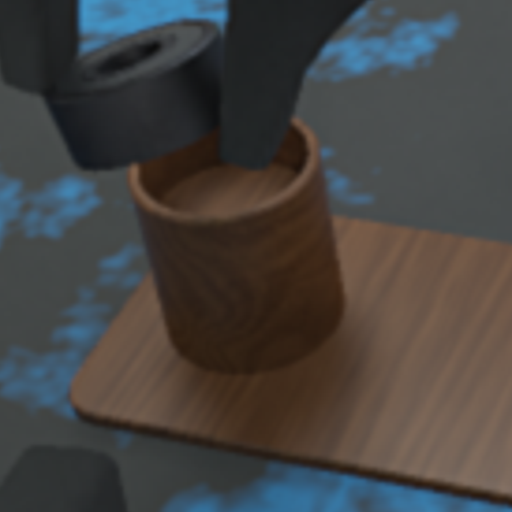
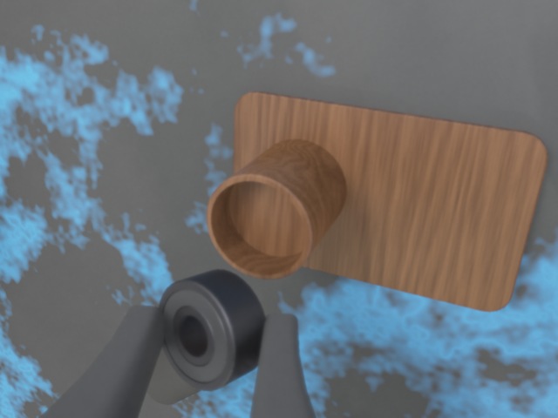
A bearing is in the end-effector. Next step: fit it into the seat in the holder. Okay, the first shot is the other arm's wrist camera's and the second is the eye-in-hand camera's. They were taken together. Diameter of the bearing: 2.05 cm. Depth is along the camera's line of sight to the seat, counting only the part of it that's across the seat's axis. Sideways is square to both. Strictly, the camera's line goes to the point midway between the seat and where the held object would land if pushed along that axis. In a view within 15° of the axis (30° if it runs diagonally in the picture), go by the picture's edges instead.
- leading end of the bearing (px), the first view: (161, 126)
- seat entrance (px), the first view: (223, 160)
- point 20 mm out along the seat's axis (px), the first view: (195, 26)
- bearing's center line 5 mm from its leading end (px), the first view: (143, 87)
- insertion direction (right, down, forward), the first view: [0.04, 0.78, 0.62]
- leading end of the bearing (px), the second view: (227, 321)
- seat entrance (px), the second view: (256, 229)
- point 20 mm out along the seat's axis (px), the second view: (210, 276)
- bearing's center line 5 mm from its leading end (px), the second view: (208, 329)
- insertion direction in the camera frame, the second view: [0.37, -0.37, 0.85]
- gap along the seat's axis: 15.0 mm
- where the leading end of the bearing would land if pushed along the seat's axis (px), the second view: (258, 283)
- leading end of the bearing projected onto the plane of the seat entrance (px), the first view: (185, 226)
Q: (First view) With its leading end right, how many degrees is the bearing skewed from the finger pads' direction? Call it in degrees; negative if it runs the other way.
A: 35
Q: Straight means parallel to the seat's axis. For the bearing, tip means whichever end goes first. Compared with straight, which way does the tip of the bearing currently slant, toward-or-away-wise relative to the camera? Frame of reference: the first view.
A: Toward the camera
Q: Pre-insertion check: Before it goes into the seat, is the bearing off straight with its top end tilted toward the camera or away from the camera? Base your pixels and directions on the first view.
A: Its top end is tilted 18° away from the camera.
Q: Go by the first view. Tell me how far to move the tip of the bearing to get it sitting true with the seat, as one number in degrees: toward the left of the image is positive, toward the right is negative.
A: 11°
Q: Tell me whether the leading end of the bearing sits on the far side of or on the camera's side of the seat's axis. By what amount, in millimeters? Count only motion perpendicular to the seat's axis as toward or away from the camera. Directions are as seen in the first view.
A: 11.2 mm to the camera's side
